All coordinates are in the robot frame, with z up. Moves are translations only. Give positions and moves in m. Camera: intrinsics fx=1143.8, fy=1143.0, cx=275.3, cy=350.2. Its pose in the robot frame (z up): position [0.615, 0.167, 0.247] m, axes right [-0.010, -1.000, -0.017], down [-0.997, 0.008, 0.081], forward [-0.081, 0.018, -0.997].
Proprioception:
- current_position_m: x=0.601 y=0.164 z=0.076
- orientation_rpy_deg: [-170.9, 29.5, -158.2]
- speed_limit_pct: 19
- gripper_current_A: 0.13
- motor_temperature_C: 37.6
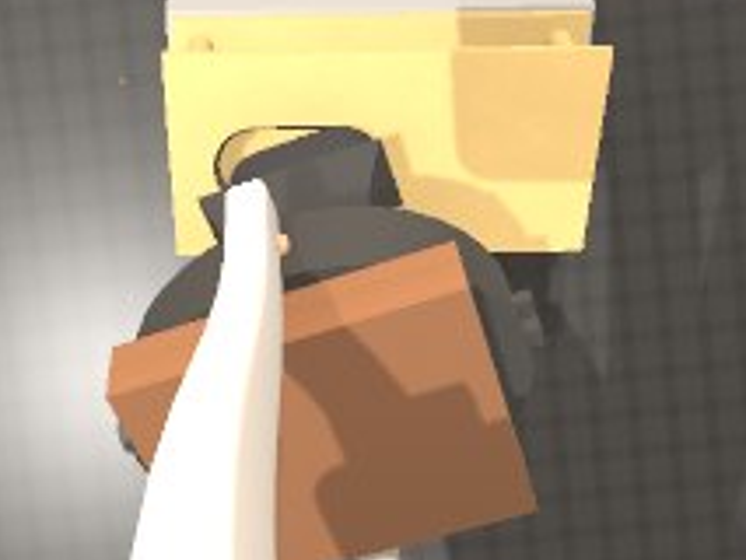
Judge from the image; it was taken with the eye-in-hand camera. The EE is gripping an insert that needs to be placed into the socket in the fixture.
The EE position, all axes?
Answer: x=0.601 y=0.164 z=0.076
